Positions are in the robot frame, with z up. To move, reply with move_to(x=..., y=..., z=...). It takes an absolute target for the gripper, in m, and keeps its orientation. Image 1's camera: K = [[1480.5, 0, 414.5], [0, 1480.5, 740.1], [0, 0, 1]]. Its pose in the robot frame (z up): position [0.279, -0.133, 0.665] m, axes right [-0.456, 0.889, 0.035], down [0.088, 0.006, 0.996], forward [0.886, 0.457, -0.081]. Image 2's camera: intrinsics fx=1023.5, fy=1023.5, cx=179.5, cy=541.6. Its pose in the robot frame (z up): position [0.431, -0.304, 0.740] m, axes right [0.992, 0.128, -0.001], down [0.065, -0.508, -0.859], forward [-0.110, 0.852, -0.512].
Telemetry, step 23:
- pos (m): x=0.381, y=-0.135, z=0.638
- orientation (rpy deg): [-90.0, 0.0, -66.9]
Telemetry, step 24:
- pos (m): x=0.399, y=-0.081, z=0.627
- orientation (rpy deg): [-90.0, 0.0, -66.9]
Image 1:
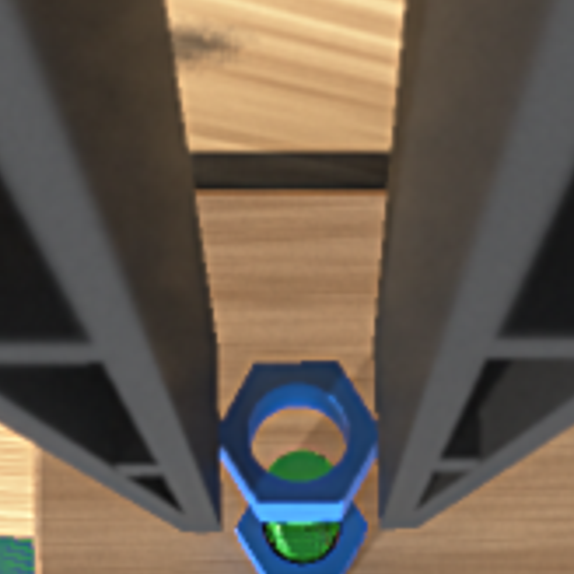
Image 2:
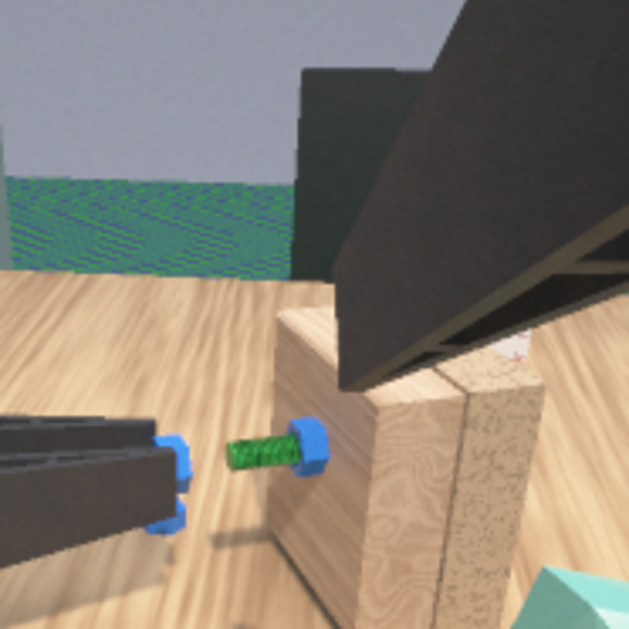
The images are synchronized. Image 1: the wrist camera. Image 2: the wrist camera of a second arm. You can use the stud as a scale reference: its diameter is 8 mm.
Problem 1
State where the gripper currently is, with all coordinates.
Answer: x=0.399, y=-0.081, z=0.627
